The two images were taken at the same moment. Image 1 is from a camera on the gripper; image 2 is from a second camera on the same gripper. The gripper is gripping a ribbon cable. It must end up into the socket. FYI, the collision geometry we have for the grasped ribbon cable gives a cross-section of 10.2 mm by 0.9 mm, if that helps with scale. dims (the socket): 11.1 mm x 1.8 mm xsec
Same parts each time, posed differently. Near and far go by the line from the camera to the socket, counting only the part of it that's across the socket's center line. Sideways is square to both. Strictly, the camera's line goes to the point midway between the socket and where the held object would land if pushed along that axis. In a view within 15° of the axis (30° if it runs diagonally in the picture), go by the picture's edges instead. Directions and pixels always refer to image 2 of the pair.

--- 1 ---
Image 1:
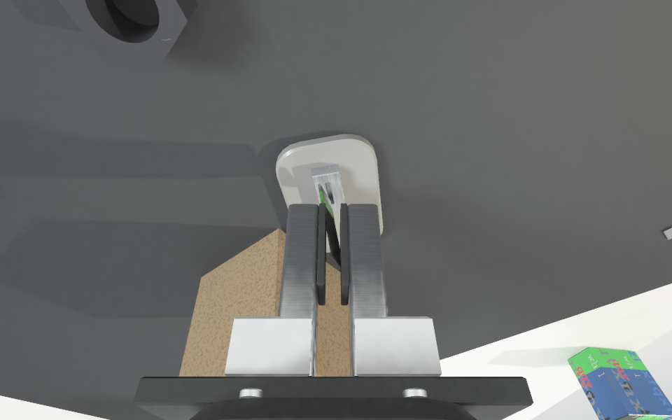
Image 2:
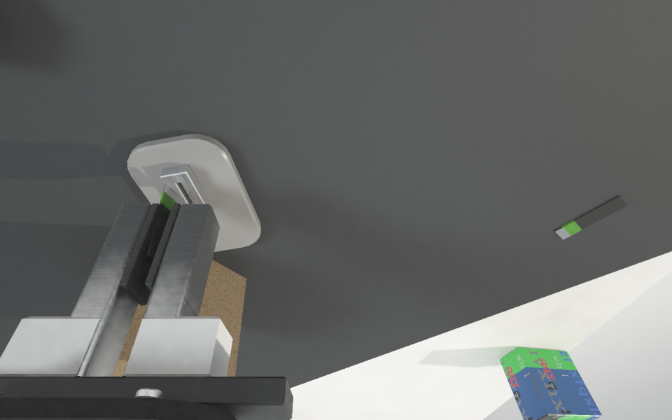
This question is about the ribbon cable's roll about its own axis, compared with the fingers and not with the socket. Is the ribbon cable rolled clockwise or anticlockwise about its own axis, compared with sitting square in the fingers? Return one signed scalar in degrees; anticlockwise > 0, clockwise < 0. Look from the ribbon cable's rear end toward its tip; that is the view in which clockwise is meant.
22
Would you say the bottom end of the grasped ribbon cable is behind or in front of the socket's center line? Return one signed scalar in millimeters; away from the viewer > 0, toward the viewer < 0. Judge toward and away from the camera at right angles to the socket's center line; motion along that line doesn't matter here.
-1.6
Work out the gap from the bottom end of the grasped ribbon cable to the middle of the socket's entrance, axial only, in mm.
2.5 mm

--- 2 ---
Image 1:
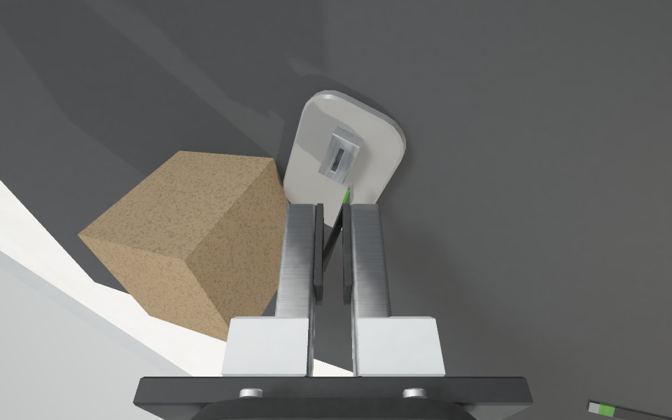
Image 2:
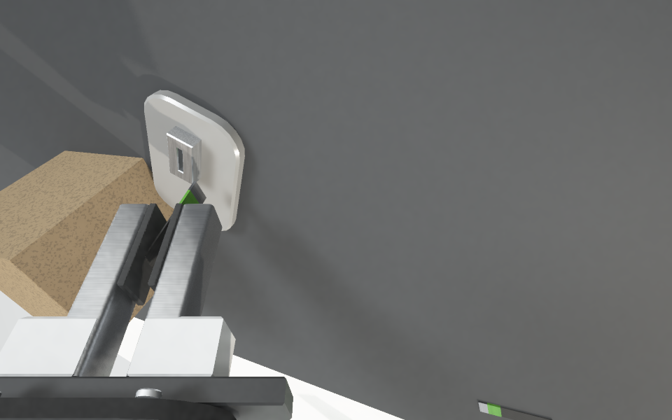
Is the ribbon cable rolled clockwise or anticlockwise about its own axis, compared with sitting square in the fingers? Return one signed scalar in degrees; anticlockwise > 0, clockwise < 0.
4
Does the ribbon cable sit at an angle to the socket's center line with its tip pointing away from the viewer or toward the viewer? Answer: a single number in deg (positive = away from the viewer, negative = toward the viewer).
-8
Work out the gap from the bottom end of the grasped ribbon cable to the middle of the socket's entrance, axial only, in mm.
1.3 mm

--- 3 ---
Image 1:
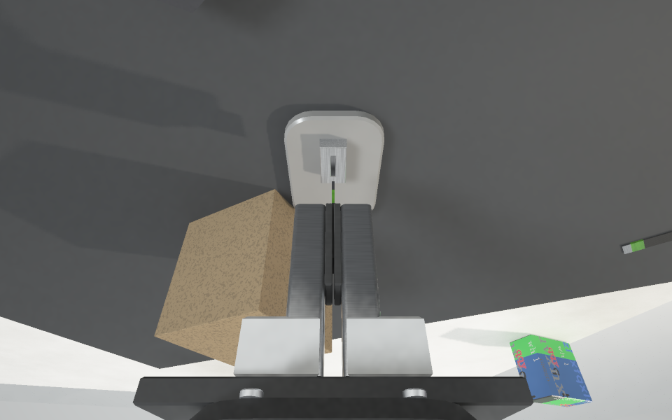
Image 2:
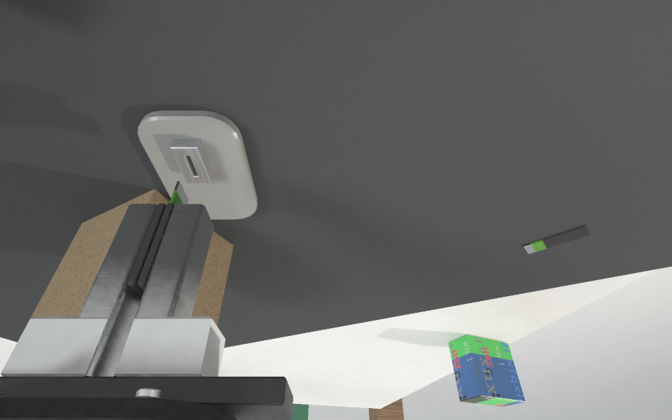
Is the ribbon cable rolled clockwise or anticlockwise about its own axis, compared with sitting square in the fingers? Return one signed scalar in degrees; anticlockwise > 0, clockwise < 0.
0
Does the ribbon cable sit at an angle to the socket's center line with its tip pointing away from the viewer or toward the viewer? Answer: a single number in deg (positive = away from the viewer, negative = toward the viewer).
0
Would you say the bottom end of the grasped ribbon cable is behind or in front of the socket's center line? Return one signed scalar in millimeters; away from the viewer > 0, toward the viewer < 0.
0.0
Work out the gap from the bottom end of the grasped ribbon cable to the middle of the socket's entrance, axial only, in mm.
12.6 mm
